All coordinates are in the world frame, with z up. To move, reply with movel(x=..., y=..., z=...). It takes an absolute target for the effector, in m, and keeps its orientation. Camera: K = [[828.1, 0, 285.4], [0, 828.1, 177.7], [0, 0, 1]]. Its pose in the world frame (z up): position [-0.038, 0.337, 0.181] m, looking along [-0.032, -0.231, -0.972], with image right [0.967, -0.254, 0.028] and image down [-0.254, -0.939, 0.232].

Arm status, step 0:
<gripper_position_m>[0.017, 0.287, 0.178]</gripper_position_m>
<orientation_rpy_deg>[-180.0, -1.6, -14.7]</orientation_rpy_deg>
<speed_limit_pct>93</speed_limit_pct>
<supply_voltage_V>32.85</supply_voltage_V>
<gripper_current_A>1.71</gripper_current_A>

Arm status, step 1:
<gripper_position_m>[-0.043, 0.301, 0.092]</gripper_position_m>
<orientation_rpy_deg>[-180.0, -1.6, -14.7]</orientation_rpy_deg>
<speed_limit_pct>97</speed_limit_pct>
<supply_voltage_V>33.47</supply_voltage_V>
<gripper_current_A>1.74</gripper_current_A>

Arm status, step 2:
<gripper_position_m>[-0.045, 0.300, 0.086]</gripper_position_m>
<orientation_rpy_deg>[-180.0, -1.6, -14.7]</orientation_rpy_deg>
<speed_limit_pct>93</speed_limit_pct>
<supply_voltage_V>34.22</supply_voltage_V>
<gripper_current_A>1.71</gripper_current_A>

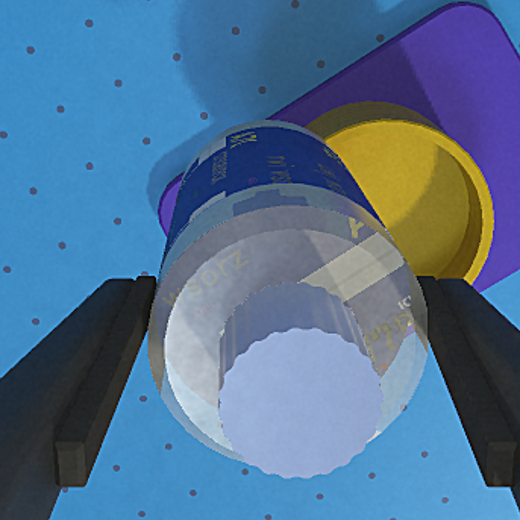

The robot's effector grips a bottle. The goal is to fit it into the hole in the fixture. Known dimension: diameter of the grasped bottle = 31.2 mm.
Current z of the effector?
0.086

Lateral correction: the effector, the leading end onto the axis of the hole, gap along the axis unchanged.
movel(x=-0.025, y=0.287, z=0.086)

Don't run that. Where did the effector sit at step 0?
[0.017, 0.287, 0.178]
